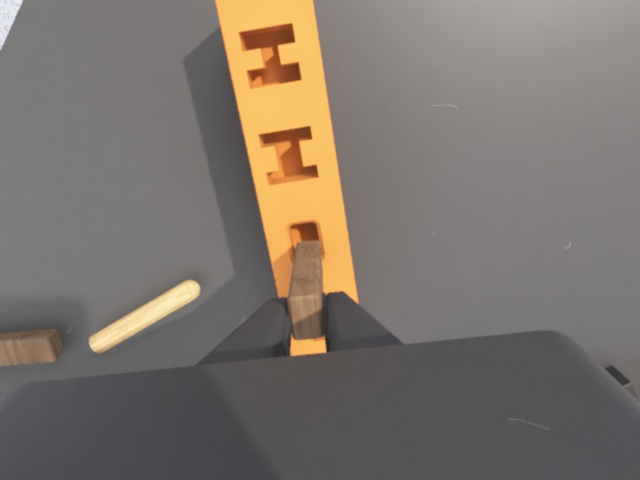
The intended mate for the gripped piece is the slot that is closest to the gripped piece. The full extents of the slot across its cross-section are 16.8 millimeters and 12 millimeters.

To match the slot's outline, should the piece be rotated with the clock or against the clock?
against
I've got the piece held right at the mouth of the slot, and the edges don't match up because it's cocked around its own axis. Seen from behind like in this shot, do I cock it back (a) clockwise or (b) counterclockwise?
b
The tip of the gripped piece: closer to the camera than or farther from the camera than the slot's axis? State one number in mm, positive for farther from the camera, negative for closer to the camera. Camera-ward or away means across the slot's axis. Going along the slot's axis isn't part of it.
6.1
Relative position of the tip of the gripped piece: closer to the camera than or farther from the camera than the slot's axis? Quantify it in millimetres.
Farther, 6.1 mm
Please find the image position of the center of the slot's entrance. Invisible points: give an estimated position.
(305, 243)
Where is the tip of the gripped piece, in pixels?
(309, 257)
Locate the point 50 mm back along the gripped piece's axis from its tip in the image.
(306, 312)
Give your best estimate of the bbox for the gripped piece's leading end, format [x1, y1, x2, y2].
[297, 241, 320, 272]
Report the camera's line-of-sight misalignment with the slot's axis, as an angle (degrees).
19°
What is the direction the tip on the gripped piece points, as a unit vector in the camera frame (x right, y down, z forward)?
[-0.01, -0.31, 0.95]
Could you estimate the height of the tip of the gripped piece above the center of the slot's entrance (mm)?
0.3 mm
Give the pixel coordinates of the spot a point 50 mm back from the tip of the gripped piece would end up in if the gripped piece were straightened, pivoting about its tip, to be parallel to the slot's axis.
(309, 314)
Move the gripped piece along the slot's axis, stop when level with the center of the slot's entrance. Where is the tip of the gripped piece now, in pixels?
(309, 256)
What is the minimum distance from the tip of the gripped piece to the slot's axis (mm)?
6.4 mm
